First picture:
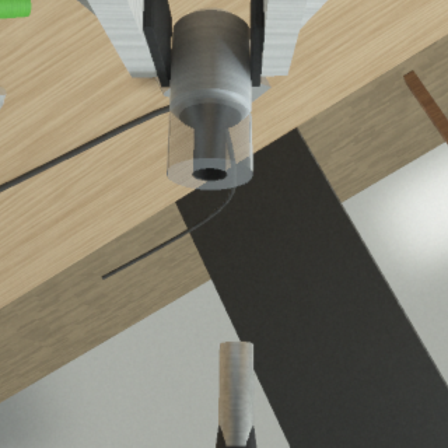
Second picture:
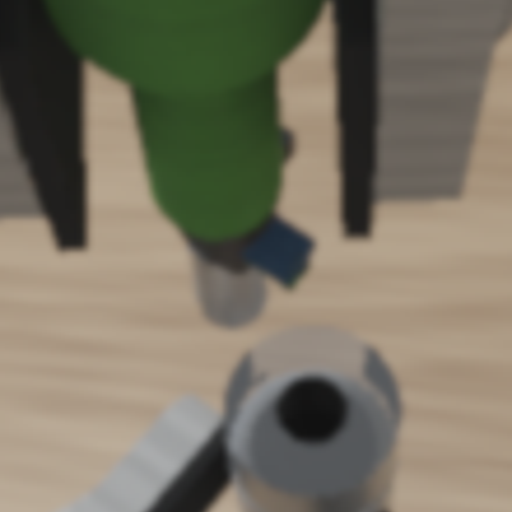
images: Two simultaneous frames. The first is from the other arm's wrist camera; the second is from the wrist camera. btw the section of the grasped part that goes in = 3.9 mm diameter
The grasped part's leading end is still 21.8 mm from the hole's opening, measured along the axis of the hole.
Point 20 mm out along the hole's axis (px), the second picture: (308, 309)
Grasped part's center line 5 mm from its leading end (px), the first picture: (236, 390)
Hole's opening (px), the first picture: (209, 174)
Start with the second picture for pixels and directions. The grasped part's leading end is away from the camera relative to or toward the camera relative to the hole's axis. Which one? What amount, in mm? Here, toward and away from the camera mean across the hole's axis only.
0.5 mm away
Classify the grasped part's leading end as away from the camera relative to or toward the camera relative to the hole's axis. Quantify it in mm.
0.5 mm away
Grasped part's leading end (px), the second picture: (231, 296)
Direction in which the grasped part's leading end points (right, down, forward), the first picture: [0.01, -0.89, 0.46]
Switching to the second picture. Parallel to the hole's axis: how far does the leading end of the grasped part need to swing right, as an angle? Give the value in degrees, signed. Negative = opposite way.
0.3
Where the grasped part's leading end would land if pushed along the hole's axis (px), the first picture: (235, 167)
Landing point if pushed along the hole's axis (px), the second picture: (247, 407)
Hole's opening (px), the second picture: (312, 409)
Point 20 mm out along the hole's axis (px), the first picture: (207, 331)
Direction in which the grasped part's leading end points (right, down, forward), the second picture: [0.01, 0.28, 0.96]
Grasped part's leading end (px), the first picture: (236, 343)
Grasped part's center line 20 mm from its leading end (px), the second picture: (213, 158)
